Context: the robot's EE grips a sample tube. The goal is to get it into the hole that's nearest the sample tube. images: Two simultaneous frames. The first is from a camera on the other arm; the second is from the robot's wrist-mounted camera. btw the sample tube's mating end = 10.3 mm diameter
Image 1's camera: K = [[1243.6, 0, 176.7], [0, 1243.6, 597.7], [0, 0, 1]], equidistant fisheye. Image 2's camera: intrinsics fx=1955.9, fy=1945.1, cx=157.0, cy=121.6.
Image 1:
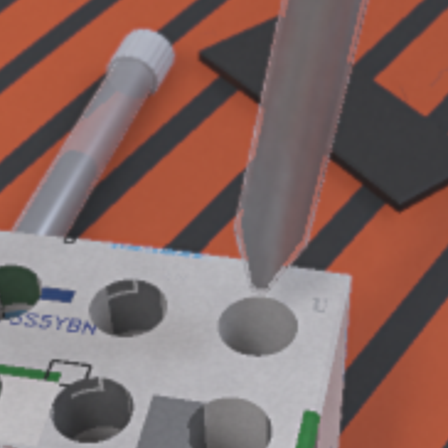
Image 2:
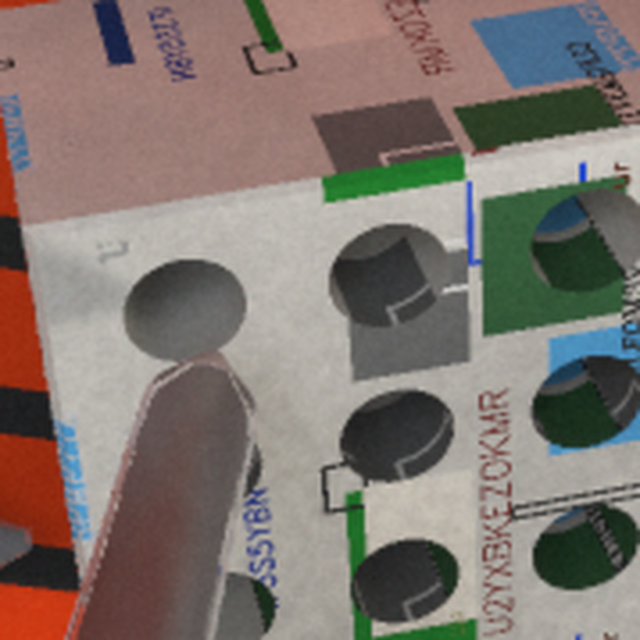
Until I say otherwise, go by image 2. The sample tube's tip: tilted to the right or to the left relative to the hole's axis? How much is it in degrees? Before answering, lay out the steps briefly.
Tip at [212, 362]
30 mm back along its center line: [162, 555]
If it were straight, that would be at [280, 591]
The difference has a component of 103.1 px to the left
At about 13.01 px/mm, that's 103.1 / 13.01 = 7.9 mm
Its back end leans asin(7.9 / 30) = 15° that way, so its tip points to the right
Answer: 15° right
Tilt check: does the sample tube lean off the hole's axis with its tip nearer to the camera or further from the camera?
further
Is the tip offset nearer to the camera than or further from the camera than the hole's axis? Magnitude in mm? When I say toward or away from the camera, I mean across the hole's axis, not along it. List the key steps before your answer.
Image 2: tip at [212, 362], hole at [185, 311]
Image 1: tip at [258, 289], hole at [257, 325]
Let g be the gap along the axis, d the offset away from image 2's camera, and s the offset to the right in image 2
s ≈ 1.1 mm
In image 2 it looks 5.1 mm out along the axis: 0.59 g + 0.81 d = 5.1
In image 1 it looks 0.1 mm across the axis (right is positive): -1.0 d - 0.07 s = 0.1
Solving: g = 8.9 mm, d = -0.2 mm
Answer: 0.2 mm nearer
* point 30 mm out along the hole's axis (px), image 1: [255, 173]
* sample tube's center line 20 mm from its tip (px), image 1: [286, 165]
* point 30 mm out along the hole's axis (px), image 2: [244, 520]
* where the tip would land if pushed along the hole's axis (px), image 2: [196, 306]
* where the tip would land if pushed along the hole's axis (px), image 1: [258, 331]
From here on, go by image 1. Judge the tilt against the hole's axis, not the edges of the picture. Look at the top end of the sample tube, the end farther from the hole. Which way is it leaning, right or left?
Right
